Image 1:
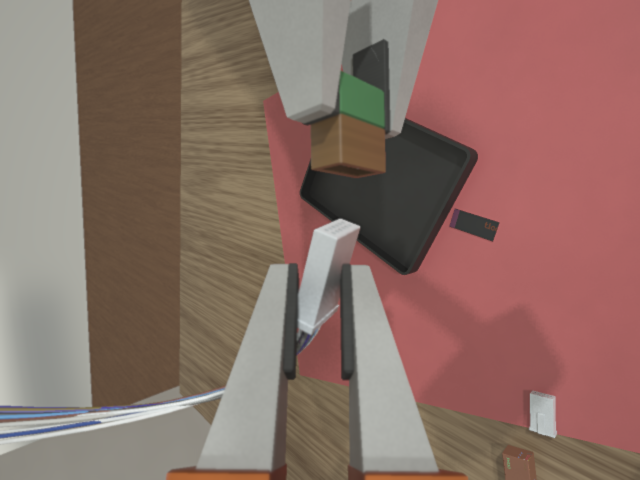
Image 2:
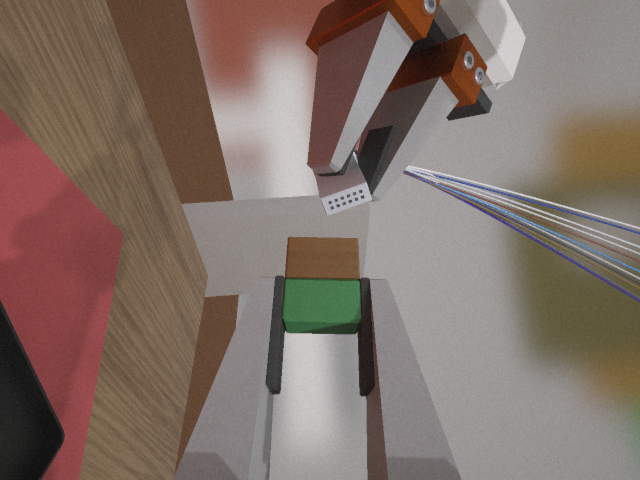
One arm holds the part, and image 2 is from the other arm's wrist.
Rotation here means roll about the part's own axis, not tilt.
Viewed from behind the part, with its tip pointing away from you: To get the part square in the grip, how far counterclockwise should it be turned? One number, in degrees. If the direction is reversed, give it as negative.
-28
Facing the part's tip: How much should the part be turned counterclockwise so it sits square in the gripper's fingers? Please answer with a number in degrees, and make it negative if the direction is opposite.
28
